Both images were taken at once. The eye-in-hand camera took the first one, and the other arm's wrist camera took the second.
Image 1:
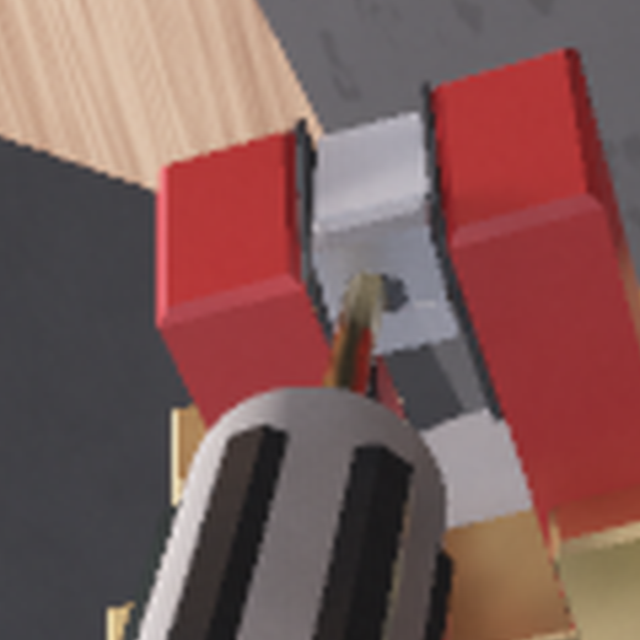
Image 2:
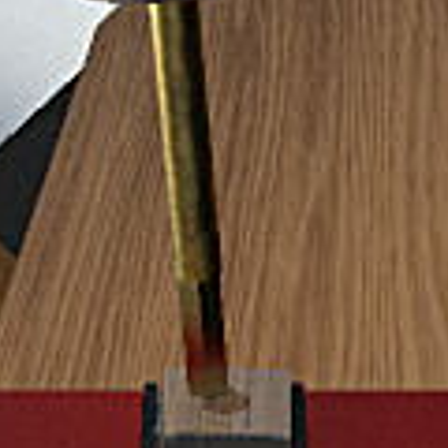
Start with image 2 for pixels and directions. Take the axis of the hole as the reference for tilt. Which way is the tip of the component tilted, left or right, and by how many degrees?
Right, 5.1 degrees
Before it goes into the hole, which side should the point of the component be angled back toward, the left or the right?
It should be angled back toward the left.
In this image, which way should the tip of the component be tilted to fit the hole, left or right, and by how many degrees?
Left, 5.1 degrees
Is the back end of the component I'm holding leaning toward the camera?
No.
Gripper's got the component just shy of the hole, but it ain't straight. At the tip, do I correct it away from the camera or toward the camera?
Away
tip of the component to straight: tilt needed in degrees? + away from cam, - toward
+3.0°
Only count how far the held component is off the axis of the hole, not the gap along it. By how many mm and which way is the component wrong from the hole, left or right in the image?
1.2 mm left
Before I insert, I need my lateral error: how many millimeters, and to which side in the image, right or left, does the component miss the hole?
1.2 mm, left
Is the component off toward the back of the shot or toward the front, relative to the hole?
Toward the back
